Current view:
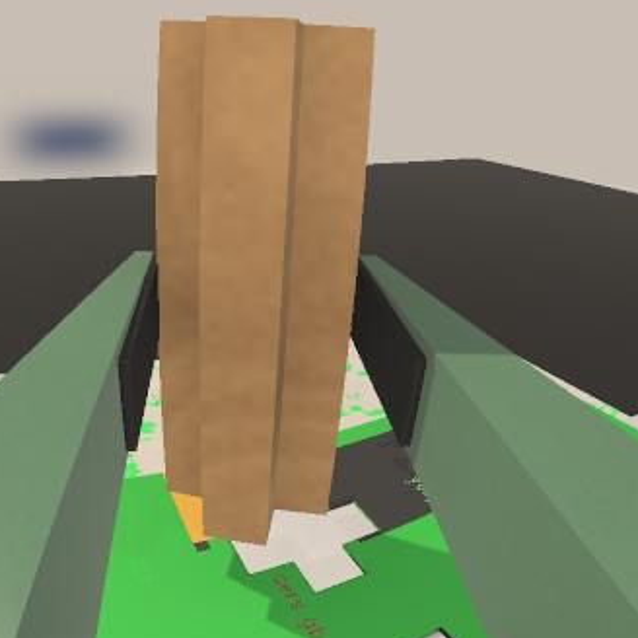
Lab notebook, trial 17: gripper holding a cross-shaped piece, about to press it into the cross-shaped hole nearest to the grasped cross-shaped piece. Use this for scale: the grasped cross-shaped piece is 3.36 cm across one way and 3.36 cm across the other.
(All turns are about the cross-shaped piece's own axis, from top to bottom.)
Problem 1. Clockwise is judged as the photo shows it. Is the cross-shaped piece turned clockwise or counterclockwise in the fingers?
Clockwise
